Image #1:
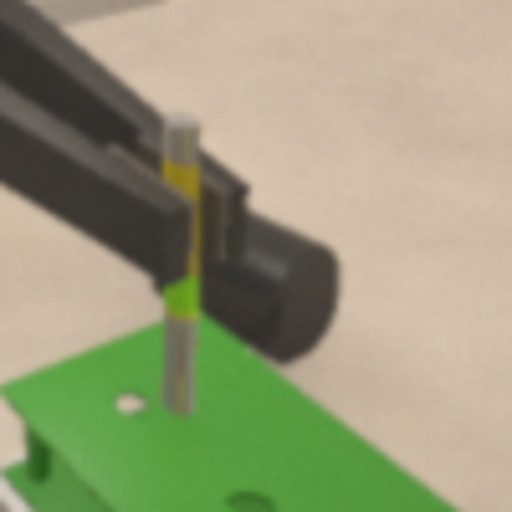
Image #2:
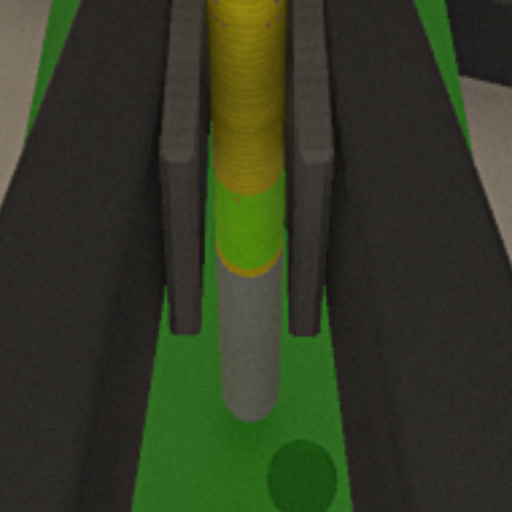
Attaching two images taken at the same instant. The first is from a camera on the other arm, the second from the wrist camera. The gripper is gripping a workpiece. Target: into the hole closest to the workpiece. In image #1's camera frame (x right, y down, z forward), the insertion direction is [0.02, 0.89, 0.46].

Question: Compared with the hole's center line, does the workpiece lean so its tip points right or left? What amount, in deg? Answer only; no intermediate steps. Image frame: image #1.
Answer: Right, 1°
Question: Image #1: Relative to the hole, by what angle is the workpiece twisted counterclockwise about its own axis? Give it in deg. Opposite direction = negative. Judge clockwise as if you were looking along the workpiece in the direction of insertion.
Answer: 0
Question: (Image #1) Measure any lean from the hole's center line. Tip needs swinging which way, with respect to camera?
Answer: Away from the camera.
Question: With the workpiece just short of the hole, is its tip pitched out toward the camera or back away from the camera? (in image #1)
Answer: Out toward the camera
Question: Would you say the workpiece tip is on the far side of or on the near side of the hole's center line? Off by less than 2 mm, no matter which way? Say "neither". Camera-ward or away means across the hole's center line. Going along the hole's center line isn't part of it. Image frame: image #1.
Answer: Near side
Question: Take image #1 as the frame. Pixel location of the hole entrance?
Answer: (133, 403)
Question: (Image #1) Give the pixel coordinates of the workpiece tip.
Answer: (178, 407)
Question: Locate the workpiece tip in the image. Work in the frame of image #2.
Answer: (250, 389)
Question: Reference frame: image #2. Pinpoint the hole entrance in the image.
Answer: (302, 479)
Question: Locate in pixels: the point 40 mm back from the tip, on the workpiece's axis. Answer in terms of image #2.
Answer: (247, 45)
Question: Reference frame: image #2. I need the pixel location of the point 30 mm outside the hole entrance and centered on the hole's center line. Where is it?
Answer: (321, 245)
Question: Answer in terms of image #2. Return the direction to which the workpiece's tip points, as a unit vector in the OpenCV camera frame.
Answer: [0.04, 0.74, 0.67]
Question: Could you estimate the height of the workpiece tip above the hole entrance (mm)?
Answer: 2.3 mm
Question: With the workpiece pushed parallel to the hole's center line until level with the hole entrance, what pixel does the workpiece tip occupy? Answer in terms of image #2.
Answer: (250, 404)
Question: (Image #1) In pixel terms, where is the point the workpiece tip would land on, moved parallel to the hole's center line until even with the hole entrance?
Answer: (177, 417)
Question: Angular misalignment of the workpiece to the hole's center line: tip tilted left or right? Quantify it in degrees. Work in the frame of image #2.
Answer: Right, 1°
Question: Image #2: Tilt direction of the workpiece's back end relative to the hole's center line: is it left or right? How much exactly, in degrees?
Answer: Left, 1°
